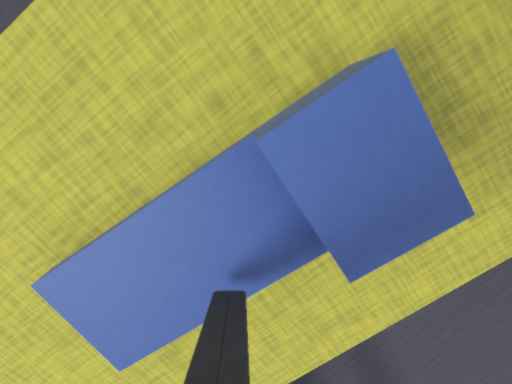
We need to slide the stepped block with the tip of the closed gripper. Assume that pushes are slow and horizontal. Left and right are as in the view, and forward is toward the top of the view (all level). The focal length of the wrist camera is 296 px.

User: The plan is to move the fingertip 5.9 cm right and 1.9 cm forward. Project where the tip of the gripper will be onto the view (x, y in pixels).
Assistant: [376, 253]

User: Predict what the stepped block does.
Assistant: It slides along with almost no turn.

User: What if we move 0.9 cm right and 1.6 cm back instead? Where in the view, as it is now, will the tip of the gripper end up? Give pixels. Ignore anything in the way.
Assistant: [251, 324]

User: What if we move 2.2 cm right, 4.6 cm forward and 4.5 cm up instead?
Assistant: [304, 244]
